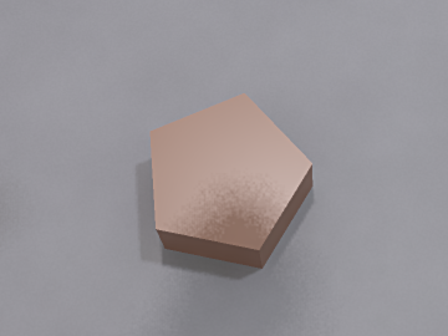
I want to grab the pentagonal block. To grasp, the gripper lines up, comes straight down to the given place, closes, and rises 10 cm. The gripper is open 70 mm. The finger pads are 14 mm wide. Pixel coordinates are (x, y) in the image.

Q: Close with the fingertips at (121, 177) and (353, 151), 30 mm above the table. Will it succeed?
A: No.
